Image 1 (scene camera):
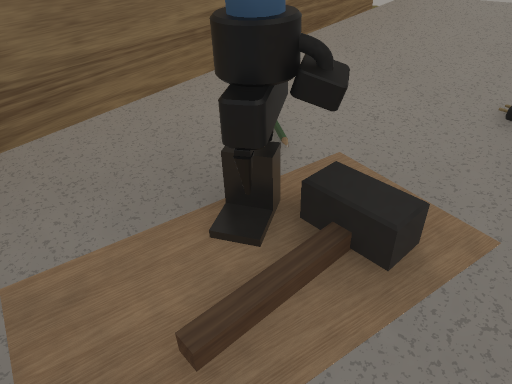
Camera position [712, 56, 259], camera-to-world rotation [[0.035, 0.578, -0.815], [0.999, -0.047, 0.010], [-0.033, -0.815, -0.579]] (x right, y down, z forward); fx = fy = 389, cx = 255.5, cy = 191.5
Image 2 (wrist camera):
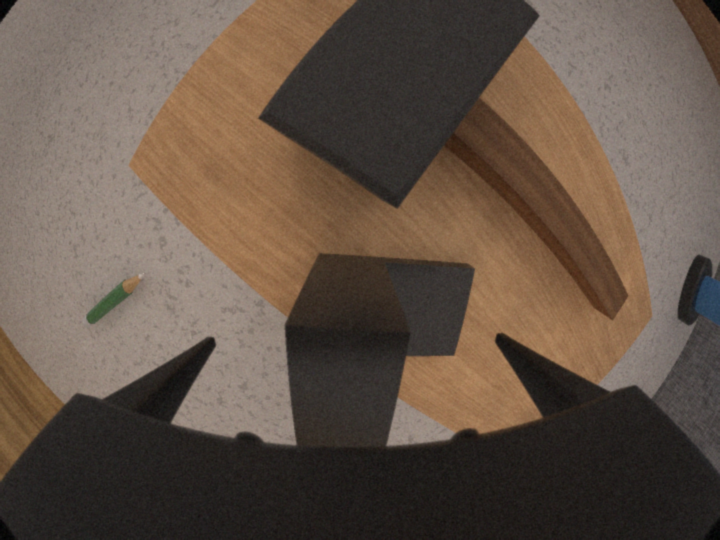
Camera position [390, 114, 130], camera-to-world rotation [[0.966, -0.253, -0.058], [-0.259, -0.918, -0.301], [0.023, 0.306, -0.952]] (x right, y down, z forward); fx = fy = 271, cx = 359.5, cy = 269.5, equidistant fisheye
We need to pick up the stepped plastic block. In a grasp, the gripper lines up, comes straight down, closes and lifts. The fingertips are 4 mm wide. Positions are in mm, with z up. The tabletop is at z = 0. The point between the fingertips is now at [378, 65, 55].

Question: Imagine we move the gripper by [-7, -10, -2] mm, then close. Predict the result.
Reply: It's held firmly, and lifts cleanly.

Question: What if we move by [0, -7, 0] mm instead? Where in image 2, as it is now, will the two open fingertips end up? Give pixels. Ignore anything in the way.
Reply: [223, 356] and [495, 352]

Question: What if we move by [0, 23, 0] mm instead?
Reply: [187, 282] and [492, 279]

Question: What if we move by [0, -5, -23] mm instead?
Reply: [242, 322] and [472, 319]

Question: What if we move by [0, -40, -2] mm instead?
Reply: [262, 414] and [491, 404]

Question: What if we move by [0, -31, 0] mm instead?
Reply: [251, 402] and [494, 394]

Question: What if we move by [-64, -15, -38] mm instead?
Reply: [173, 344] and [340, 355]

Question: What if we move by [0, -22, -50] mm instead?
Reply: [272, 325] and [456, 322]
